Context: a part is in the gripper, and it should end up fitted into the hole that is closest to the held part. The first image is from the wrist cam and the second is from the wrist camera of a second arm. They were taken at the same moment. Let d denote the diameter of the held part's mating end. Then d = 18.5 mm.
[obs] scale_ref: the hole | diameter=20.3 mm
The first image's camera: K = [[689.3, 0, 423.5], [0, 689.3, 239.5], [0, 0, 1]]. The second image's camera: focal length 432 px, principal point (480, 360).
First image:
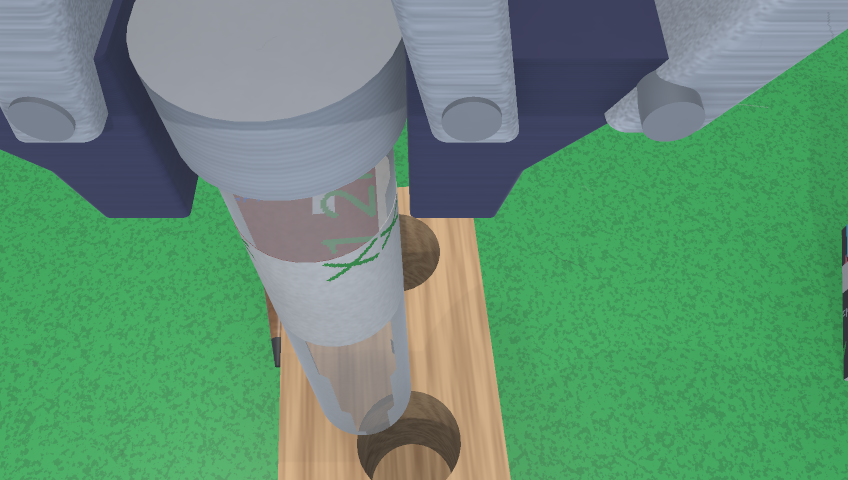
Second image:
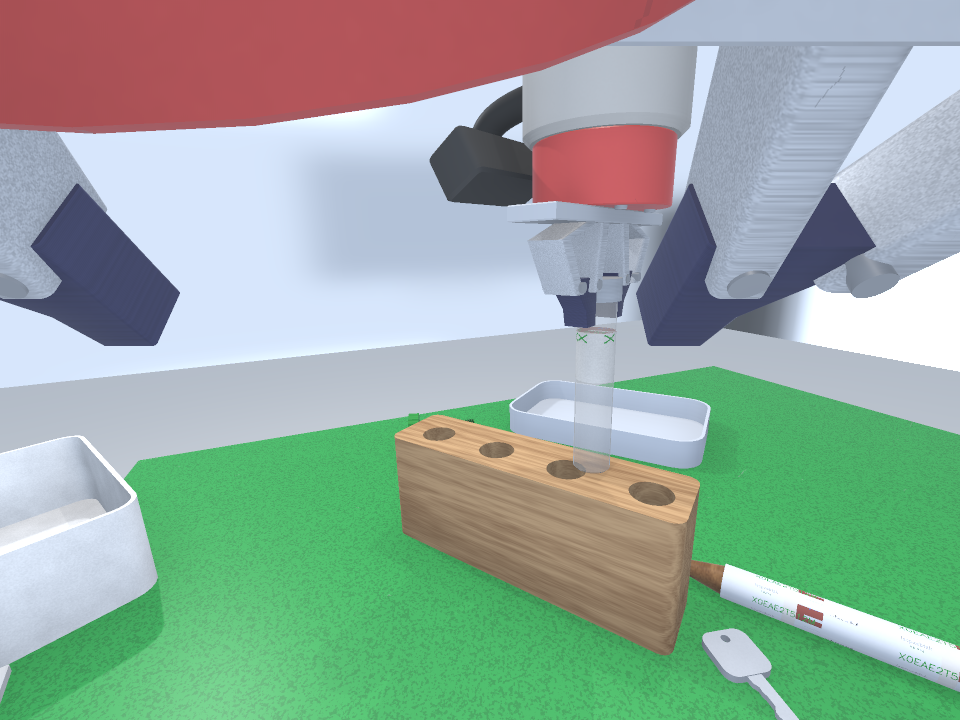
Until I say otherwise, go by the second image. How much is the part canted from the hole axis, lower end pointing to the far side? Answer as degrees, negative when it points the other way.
0
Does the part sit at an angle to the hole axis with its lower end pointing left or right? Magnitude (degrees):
0°
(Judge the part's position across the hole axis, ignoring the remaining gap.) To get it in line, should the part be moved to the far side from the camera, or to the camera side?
To the camera side, 3.7 mm.
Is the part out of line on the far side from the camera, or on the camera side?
On the far side from the camera, 3.7 mm.
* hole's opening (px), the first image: (408, 441)
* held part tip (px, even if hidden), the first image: (365, 390)
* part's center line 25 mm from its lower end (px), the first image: (353, 344)
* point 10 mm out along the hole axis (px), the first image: (407, 427)
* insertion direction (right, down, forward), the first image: [0.00, 0.51, 0.86]
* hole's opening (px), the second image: (565, 469)
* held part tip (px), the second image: (591, 465)
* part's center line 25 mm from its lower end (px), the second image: (592, 420)
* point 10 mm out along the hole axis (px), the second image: (566, 451)
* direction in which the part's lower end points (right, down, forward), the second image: [0.03, 0.97, 0.25]
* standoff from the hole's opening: 1.4 mm
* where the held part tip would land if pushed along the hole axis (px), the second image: (591, 467)
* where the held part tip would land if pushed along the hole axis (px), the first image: (365, 392)
